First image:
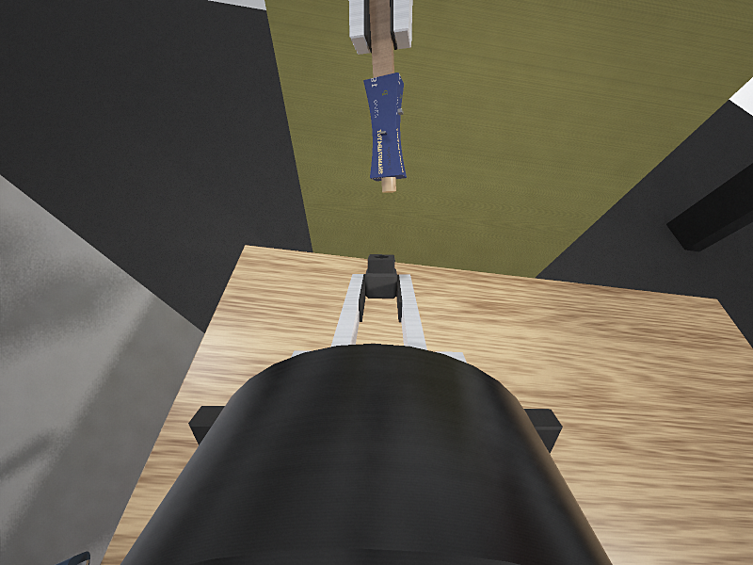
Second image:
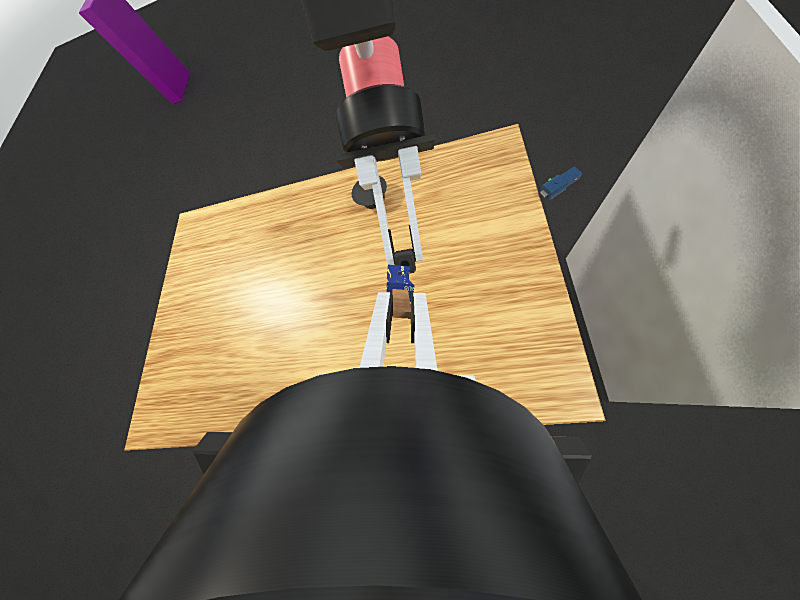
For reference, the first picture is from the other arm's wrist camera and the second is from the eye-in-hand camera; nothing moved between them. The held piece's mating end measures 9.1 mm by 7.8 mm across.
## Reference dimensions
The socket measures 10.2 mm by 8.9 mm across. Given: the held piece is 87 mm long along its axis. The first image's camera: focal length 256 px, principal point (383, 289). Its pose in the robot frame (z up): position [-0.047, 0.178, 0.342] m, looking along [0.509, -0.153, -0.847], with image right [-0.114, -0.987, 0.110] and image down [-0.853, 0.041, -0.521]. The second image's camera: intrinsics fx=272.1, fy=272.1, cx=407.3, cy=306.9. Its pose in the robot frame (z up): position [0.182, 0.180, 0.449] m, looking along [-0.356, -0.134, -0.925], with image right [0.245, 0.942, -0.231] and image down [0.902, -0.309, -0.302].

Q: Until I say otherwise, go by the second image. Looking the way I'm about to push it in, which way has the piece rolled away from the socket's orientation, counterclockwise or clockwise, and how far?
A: Clockwise, 17°.

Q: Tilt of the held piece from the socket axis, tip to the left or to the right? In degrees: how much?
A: Left, 4 deg

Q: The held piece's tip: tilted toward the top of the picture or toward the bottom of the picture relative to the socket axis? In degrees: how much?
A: Up, 2 deg
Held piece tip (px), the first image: (389, 191)
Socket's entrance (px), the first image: (381, 256)
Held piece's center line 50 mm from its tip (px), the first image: (384, 87)
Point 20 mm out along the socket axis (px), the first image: (381, 223)
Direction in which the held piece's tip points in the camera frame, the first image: [0.05, 0.97, 0.25]
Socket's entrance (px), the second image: (404, 264)
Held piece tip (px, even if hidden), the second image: (398, 270)
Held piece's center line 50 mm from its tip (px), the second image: (399, 291)
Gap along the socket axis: 37.3 mm
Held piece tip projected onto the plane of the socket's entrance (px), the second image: (399, 261)
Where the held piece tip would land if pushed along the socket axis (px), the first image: (388, 258)
